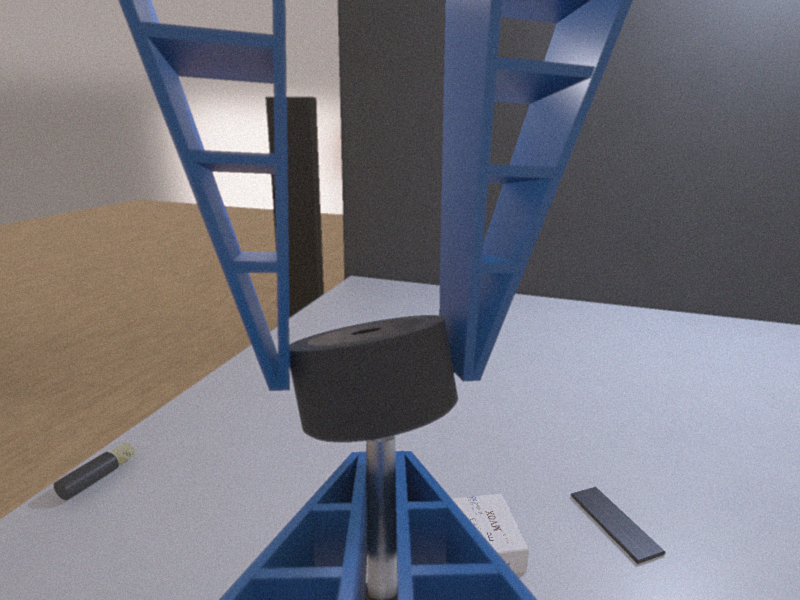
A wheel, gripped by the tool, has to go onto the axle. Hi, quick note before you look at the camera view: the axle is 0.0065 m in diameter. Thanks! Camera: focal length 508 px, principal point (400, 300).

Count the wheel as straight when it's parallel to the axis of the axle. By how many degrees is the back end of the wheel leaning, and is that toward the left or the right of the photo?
10°, toward the left.
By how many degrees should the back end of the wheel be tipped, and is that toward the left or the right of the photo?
10°, toward the right.
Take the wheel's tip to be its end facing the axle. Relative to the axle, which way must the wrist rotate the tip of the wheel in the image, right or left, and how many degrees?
Left, 10 degrees
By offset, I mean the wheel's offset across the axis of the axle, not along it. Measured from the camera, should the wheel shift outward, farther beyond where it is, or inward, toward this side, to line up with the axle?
Outward
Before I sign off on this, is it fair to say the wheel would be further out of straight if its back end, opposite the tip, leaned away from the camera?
No
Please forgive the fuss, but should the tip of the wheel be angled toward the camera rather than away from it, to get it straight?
Yes
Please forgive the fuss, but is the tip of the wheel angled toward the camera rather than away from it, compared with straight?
No
